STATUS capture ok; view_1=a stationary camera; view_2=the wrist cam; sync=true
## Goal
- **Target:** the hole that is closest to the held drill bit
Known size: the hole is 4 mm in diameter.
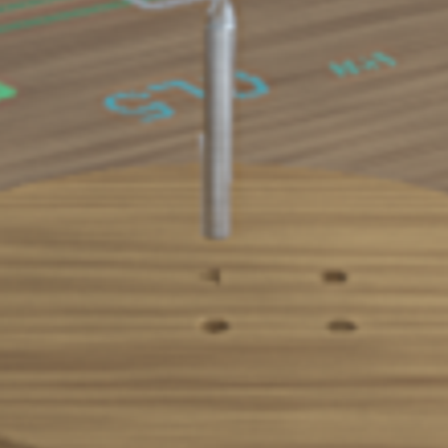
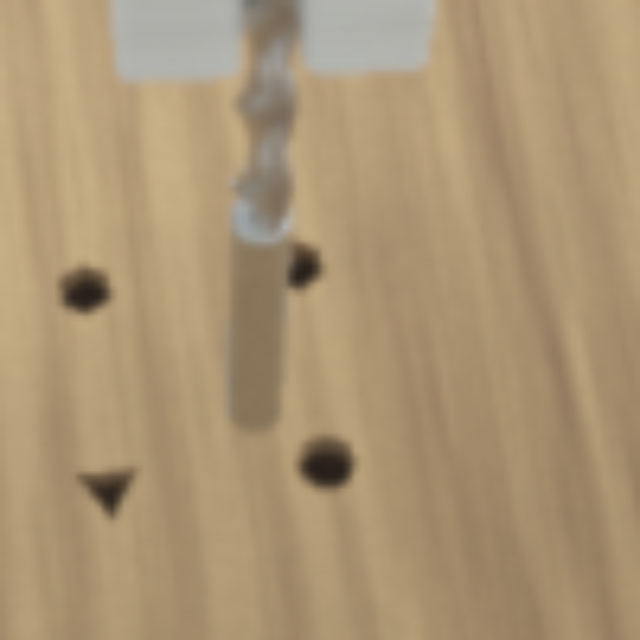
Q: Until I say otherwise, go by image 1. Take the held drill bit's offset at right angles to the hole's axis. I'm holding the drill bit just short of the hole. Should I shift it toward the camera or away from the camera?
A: I should shift it toward the camera.
